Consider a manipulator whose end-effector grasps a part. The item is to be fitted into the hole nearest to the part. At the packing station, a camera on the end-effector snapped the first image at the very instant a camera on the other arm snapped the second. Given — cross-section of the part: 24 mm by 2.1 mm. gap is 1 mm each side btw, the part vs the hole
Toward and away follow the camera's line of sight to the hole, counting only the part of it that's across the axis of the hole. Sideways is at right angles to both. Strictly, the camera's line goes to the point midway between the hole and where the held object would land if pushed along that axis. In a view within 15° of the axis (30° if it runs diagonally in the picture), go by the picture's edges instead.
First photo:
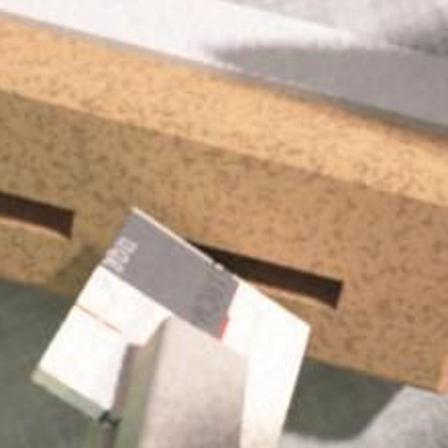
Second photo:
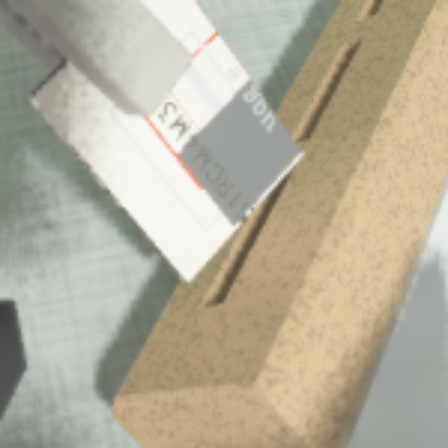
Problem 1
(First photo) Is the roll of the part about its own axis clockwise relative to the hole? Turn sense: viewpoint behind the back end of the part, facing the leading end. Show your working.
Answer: Across its leading end, its midline runs from [129, 213] to [305, 332]
Matched to the hole, that would run from [116, 247] to [321, 300]
So it's rolled about 23° clockwise
Answer: yes

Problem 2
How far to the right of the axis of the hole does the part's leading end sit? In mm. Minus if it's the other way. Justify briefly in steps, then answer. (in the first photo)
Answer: Leading end at [219, 273], hole at [230, 267]
Gap along the axis ≈ 2.2 mm
Pushed straight in, it lands at [223, 264]
Its miss has a component of 8.0 px to the left
Scale that way ≈ 8.75 px/mm
Offset = 8.0 / 8.75 = 0.9 mm
Answer: -0.9
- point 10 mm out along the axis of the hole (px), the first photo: [211, 312]
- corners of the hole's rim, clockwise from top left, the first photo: [123, 223], [344, 281], [336, 311], [119, 254]
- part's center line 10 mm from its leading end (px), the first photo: [199, 319]
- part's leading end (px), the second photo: [243, 216]
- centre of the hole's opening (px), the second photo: [249, 233]
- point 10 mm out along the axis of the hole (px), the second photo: [207, 178]
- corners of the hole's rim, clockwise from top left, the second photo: [273, 171], [295, 165], [223, 303], [199, 307]
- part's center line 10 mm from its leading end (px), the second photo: [201, 161]
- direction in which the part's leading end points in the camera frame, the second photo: [0.52, 0.68, 0.52]
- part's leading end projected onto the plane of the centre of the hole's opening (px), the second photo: [252, 228]

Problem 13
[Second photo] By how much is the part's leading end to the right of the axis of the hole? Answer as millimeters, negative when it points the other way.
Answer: 0.7

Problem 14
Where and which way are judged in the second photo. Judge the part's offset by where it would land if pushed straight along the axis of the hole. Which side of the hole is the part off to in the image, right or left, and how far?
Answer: Right, 0.7 mm
